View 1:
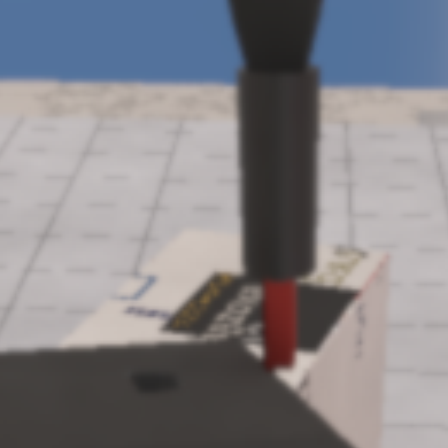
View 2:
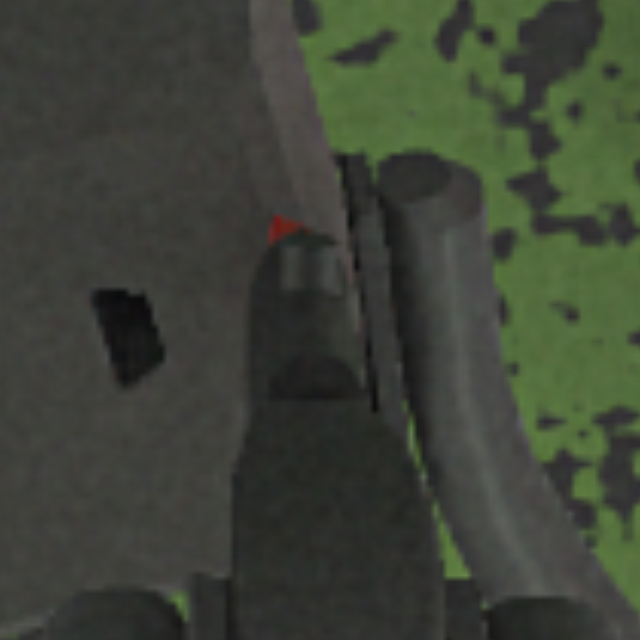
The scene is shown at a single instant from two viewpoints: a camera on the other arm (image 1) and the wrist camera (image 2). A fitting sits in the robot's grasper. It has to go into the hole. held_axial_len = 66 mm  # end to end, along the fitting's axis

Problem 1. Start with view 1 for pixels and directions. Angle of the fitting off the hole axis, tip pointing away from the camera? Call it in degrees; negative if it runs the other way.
0
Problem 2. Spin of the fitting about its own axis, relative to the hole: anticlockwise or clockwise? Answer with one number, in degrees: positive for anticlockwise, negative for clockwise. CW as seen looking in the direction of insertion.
-17
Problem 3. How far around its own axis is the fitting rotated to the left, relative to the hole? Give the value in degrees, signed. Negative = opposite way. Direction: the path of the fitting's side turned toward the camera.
17
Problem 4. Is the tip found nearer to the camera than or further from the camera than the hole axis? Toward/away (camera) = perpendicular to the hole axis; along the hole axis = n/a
further
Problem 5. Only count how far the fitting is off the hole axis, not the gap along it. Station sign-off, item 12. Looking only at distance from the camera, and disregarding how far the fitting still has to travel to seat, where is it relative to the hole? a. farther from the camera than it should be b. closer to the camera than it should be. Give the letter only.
a
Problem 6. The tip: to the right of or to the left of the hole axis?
right
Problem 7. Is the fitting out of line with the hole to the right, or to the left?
right
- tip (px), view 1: [280, 364]
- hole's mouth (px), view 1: [155, 380]
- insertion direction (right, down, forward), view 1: [0.03, 0.99, 0.15]
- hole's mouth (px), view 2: [130, 335]
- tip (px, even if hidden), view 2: [293, 258]
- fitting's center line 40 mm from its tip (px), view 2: [324, 592]
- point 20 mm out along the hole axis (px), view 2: [126, 490]
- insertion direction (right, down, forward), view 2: [0.02, -0.40, 0.92]
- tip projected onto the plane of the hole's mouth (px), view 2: [293, 257]
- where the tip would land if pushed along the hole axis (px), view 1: [280, 365]
